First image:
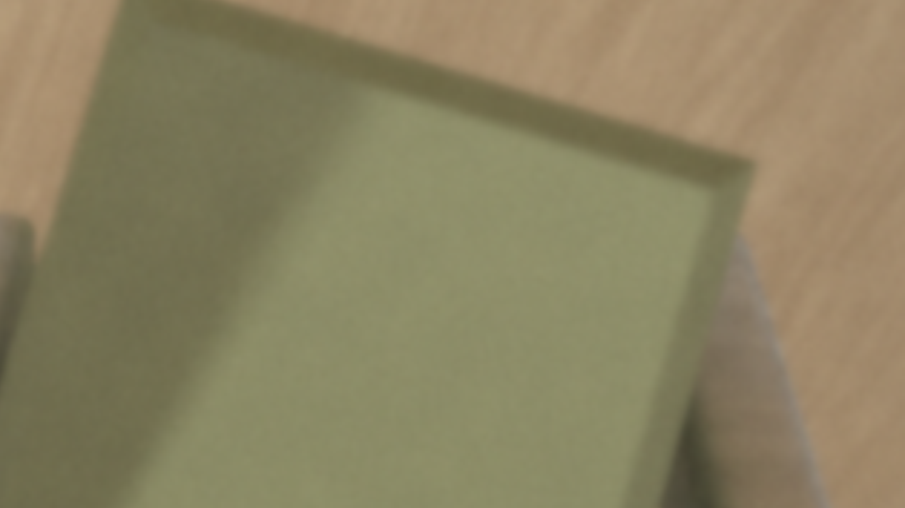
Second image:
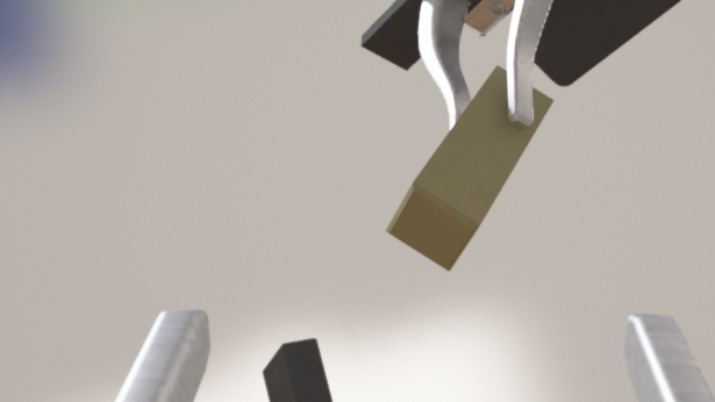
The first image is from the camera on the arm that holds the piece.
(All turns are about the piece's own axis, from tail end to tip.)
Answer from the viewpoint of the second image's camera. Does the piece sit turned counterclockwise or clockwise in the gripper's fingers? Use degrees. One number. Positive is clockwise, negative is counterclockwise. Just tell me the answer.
-16

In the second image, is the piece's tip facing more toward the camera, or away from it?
toward
